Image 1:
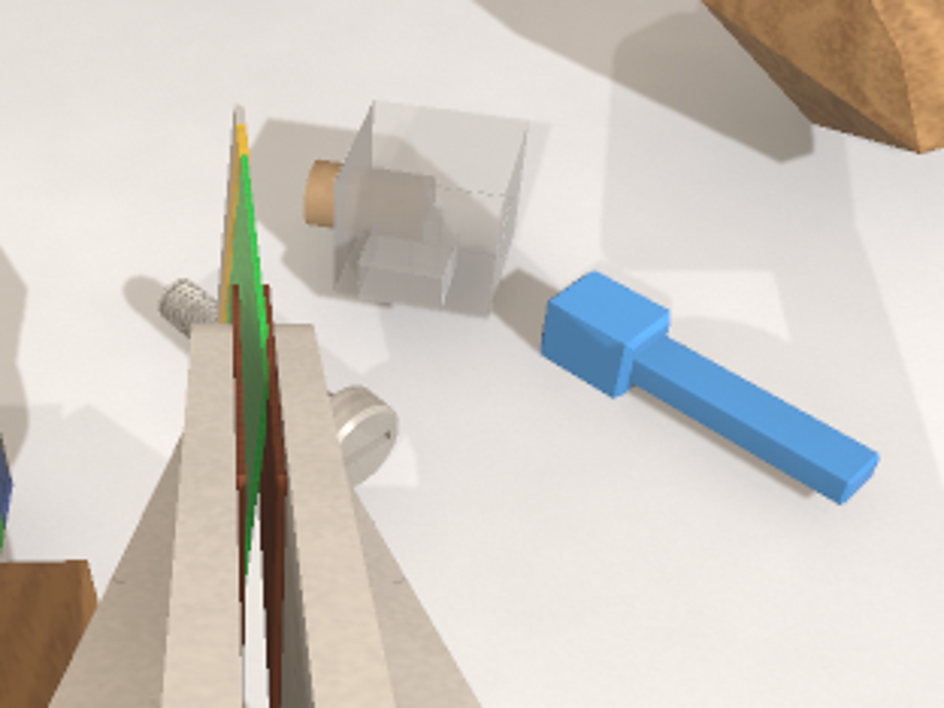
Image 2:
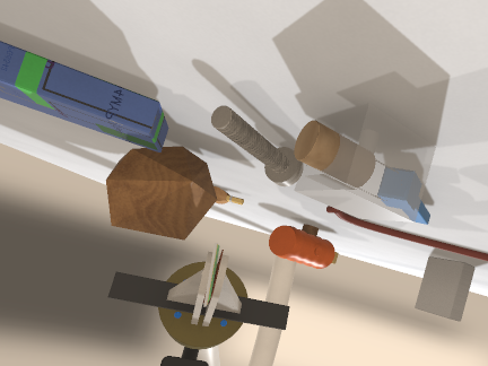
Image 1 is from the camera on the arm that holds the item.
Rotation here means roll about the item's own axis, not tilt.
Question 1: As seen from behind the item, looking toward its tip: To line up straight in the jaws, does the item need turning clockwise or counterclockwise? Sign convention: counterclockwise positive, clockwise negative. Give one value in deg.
4.0
